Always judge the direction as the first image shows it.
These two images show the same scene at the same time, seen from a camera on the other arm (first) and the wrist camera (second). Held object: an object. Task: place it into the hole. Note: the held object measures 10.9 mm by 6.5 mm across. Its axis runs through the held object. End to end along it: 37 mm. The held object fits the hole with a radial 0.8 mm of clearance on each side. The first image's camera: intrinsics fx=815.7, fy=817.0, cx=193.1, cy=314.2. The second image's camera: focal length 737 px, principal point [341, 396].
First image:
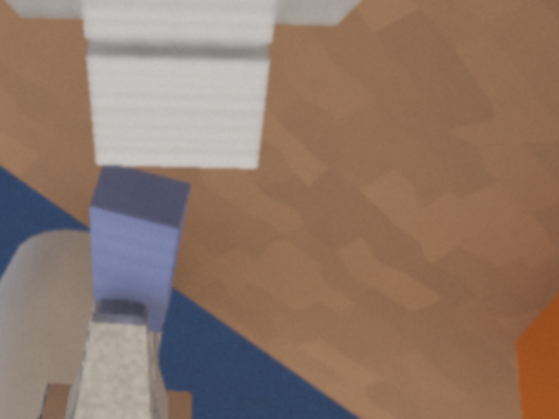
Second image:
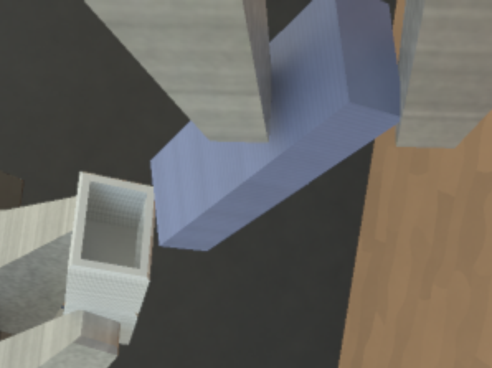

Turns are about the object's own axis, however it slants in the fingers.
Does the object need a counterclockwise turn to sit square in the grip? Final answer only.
Yes
